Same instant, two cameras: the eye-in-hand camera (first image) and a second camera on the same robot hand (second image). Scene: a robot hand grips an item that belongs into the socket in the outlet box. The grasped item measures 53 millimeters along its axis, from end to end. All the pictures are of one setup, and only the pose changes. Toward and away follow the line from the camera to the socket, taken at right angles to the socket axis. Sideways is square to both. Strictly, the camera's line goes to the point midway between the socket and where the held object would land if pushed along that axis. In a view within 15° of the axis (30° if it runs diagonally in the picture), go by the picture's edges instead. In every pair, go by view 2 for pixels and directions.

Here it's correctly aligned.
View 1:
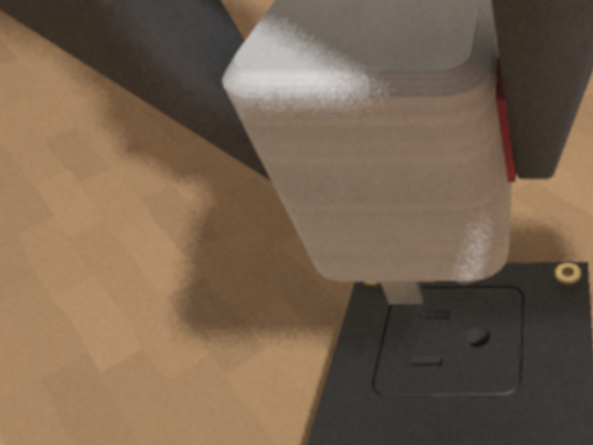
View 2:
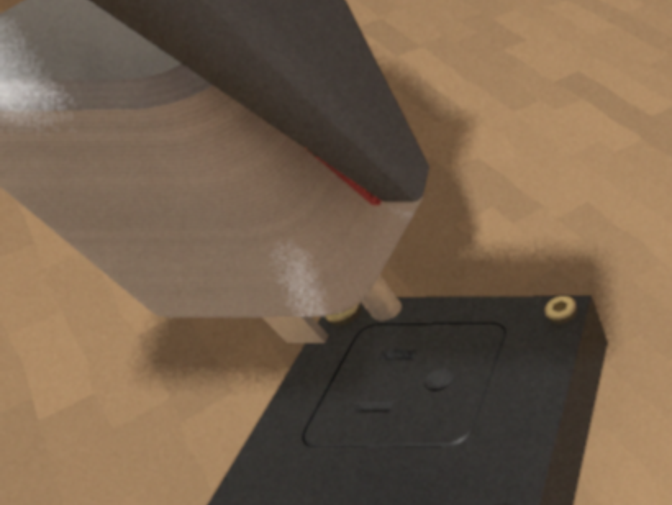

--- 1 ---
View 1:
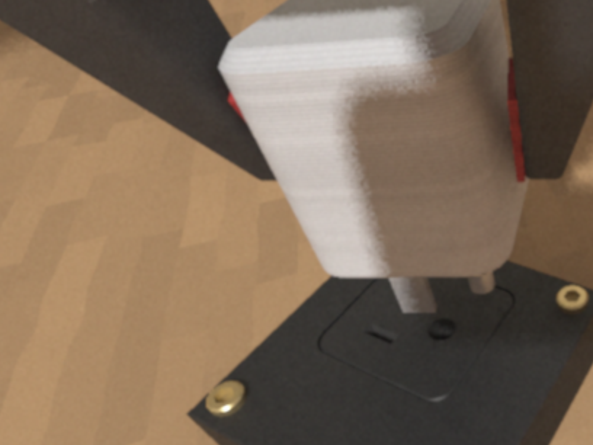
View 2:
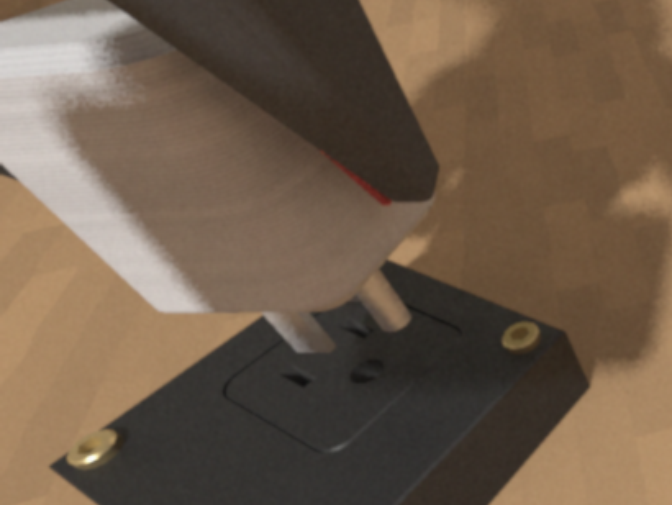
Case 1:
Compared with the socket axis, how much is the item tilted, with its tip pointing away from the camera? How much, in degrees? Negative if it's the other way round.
-5

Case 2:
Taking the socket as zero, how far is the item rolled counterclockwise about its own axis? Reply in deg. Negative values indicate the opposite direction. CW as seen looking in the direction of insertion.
22

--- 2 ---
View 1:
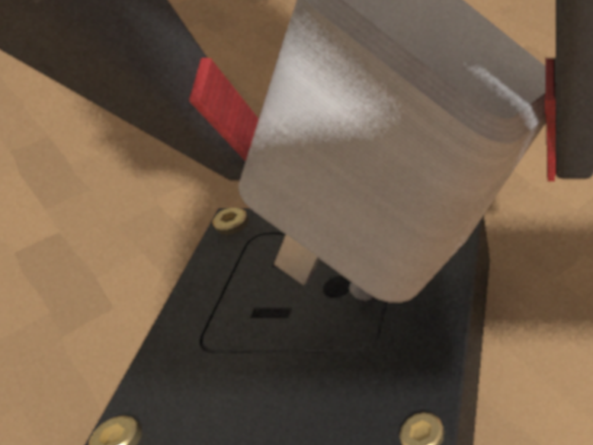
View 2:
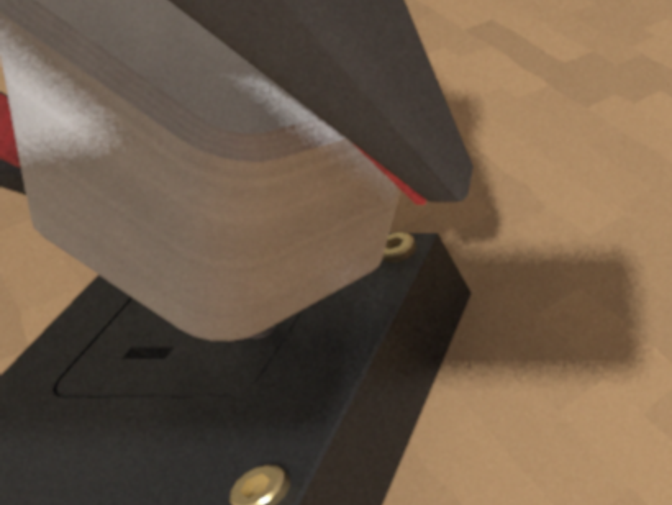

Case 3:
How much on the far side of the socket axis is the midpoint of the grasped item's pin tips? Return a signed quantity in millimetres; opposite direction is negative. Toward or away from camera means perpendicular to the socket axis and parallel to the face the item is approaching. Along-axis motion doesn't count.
-5.4

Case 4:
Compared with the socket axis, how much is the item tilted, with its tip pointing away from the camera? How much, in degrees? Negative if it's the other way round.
24

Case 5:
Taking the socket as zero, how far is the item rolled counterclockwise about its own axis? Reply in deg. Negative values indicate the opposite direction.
-22
